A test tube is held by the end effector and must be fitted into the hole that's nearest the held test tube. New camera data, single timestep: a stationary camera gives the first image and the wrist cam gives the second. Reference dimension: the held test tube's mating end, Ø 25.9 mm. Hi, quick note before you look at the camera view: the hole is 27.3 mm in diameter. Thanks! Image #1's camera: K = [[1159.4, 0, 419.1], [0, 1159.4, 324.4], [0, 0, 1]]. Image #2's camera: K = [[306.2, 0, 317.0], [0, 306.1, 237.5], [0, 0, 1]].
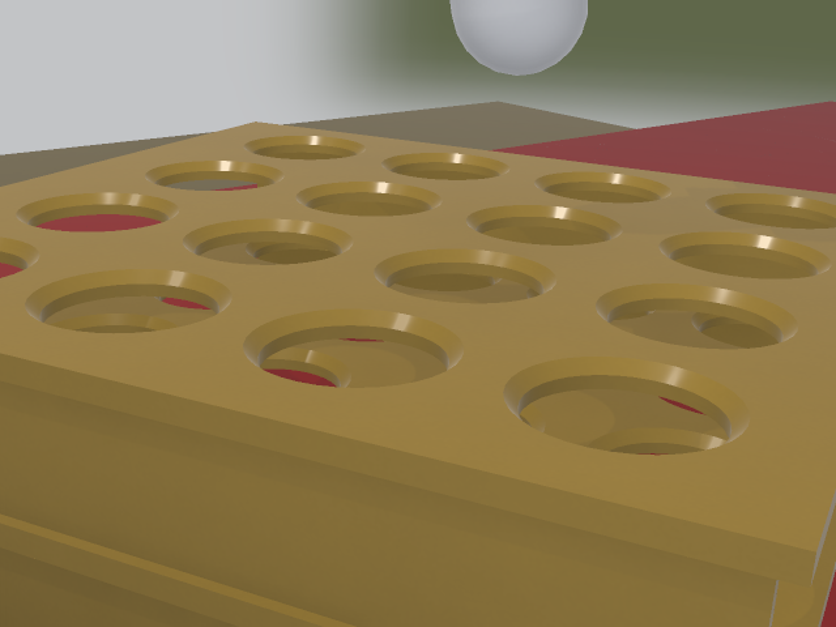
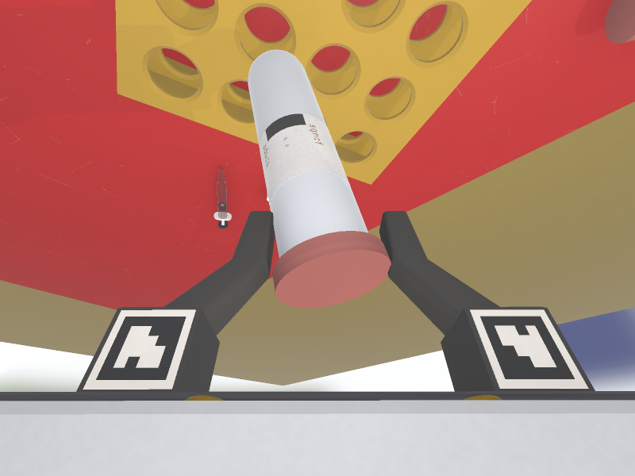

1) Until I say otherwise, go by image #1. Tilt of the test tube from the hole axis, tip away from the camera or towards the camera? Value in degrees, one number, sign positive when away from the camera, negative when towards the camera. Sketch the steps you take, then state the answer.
If it were straight, the test tube would be seen about 83° from end-on
It's seen about 83° from end-on
Its tail end leans 83 - 83 = 0°
Answer: 0
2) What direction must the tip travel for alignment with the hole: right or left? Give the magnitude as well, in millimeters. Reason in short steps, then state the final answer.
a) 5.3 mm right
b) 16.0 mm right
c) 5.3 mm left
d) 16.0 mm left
Tip at (527, 73), hole at (543, 223)
Gap along the axis ≈ 29.6 mm
Pushed straight in, it lands at (517, 222)
Its miss has a component of 26.5 px left
Scale that way ≈ 5.0 px/mm
Offset = 26.5 / 5.0 = 5.3 mm
Answer: a
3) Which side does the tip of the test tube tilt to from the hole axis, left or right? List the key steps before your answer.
Tip at (527, 73)
10 mm back along its center line: (521, 19)
If it were straight, that would be at (530, 19)
The difference has a component of 9.3 px left
At about 5.29 px/mm, that's 9.3 / 5.29 = 1.8 mm
Its tail end leans asin(1.8 / 10) = 10° that way, so its tip points right
Answer: Right
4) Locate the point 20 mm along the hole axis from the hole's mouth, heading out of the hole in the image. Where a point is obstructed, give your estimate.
(551, 124)
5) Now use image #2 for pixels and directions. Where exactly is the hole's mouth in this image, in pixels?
(265, 39)
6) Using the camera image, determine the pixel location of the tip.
(274, 69)
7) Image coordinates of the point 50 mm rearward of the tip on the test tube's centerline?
(293, 138)
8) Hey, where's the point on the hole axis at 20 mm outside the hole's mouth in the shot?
(263, 58)
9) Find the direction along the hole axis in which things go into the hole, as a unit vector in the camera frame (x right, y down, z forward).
[-0.05, -0.81, 0.58]
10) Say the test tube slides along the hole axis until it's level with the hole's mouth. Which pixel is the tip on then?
(276, 40)
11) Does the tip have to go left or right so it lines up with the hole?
Left
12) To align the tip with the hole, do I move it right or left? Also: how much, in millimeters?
Left, 5.3 mm
